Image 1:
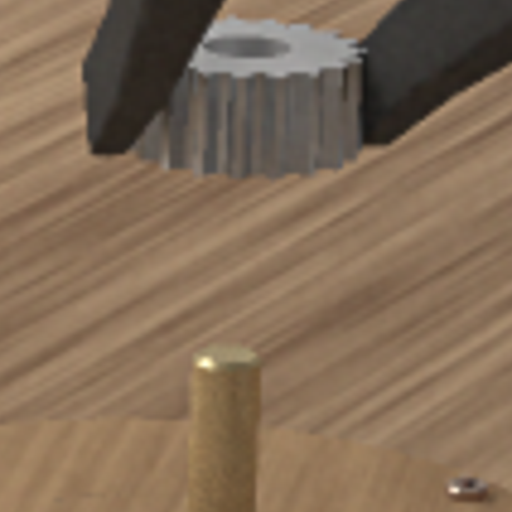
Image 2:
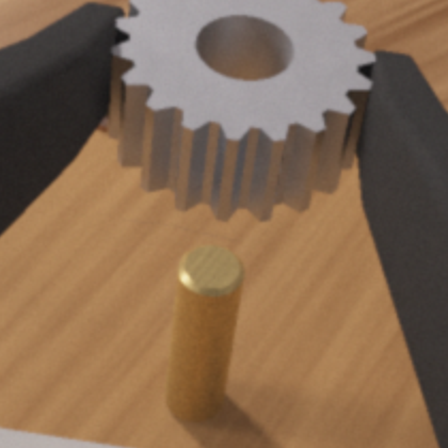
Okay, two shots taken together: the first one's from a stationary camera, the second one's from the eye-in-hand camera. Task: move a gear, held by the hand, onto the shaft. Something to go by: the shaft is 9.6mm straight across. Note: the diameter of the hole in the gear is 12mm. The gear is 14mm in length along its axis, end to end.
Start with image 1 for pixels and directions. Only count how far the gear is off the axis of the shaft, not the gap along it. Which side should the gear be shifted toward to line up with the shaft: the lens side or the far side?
the far side

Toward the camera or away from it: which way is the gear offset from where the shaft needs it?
Toward

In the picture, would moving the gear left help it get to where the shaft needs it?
Yes

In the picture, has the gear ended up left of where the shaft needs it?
No

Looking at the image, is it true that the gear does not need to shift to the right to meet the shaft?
Yes
